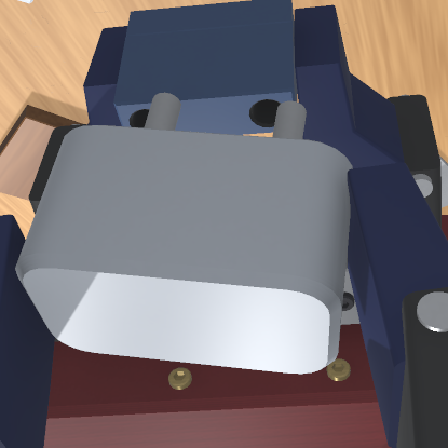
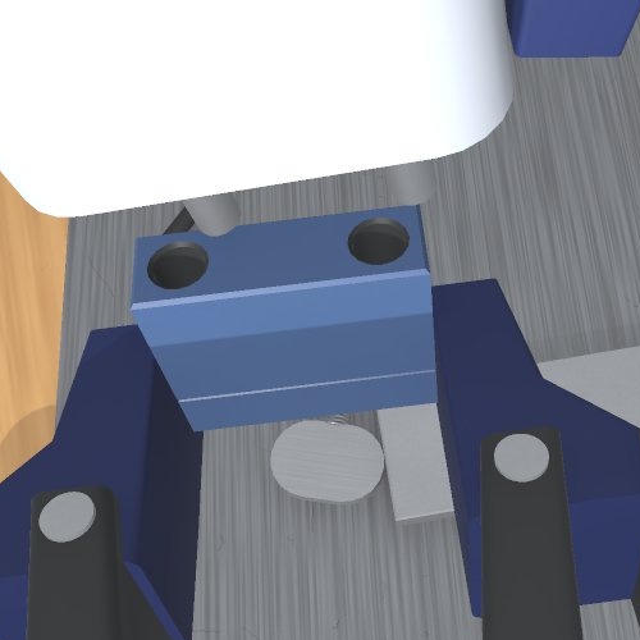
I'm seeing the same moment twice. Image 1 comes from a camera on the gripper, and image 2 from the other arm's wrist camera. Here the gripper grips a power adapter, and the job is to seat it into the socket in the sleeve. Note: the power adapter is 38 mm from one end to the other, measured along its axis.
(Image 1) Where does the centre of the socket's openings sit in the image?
(207, 118)
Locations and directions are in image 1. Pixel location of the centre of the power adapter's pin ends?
(229, 104)
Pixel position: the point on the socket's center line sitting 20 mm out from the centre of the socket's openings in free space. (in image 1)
(200, 216)
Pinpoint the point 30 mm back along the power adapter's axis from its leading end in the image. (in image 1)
(192, 271)
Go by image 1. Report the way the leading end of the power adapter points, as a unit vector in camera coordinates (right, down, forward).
[0.13, -0.82, 0.55]
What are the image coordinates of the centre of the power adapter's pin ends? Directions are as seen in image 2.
(316, 205)
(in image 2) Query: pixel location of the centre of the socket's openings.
(278, 252)
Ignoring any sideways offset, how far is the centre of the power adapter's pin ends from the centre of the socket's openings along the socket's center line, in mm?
1.6 mm
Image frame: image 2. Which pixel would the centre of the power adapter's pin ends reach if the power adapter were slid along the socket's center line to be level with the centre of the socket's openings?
(318, 217)
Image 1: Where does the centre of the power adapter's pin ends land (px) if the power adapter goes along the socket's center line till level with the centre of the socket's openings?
(229, 97)
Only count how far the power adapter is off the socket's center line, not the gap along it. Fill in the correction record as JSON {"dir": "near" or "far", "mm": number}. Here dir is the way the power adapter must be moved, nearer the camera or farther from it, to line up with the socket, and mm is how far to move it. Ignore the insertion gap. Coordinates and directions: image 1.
{"dir": "far", "mm": 4.6}
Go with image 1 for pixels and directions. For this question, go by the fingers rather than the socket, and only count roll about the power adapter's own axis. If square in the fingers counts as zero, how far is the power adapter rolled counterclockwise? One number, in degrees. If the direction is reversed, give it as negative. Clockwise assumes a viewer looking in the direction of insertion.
-1.8
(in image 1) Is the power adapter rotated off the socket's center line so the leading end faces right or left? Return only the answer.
right
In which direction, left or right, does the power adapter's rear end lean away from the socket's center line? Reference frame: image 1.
left
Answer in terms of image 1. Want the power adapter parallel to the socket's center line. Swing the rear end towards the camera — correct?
yes
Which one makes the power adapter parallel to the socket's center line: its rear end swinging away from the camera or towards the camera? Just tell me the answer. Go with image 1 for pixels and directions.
towards
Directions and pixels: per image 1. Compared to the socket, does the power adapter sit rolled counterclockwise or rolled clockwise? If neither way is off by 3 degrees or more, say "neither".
clockwise
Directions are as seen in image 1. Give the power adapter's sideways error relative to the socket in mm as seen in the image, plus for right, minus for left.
+3.2 mm
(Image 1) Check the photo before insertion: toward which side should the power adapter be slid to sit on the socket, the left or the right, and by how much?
The left, 3.2 mm
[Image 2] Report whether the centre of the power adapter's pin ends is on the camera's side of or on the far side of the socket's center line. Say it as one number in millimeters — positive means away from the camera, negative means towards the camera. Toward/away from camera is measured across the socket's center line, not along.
3.2
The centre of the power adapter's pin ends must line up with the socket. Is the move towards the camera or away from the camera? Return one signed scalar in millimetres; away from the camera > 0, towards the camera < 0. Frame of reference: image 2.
-3.2
